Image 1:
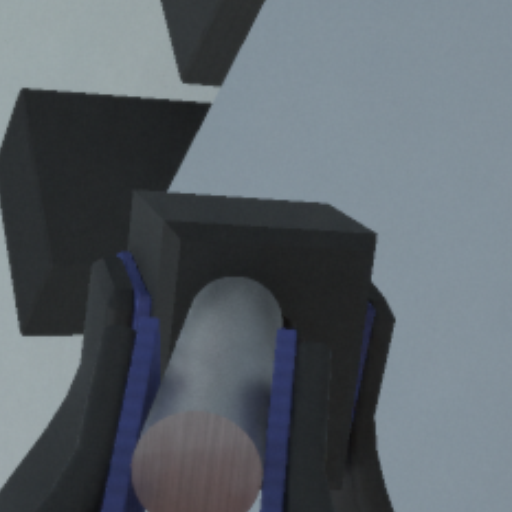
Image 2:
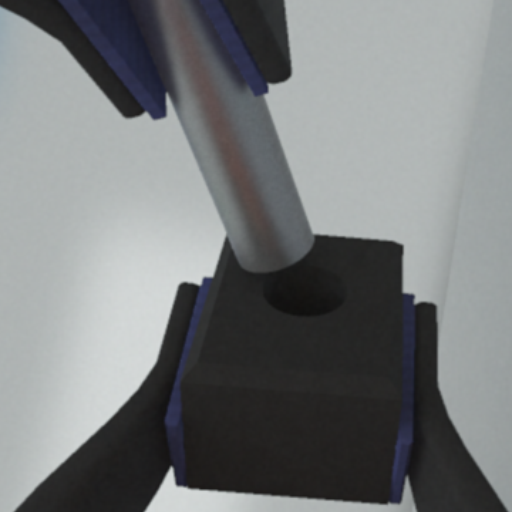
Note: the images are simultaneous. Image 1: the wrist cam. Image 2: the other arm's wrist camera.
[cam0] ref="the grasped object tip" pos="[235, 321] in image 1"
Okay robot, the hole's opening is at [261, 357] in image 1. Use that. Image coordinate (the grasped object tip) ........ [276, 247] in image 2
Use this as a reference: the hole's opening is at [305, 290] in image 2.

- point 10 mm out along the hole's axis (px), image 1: [282, 381]
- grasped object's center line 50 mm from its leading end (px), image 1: [199, 462]
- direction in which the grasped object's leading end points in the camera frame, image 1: [0.02, -0.26, 0.97]
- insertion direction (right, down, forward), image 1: [-0.30, -0.26, 0.92]
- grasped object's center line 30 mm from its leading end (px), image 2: [208, 73]
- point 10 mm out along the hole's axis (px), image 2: [307, 235]
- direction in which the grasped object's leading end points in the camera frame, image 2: [0.25, 0.78, 0.57]
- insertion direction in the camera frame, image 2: [-0.08, 0.81, 0.58]
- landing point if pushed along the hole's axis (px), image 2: [275, 265]
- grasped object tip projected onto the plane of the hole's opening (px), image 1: [229, 315]
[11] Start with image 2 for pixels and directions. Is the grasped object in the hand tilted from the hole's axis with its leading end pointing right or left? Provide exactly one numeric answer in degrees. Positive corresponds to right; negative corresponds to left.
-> 19
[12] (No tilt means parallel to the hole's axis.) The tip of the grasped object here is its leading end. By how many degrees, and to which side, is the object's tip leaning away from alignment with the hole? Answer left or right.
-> 19 degrees, right
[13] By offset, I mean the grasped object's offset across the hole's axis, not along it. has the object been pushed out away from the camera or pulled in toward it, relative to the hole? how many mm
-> pushed out away from the camera, 6.4 mm
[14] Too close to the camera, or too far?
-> Too far.
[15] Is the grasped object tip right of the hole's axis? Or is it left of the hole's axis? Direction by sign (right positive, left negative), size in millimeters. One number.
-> -4.7
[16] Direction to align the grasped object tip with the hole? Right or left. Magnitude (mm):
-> right, 4.7 mm
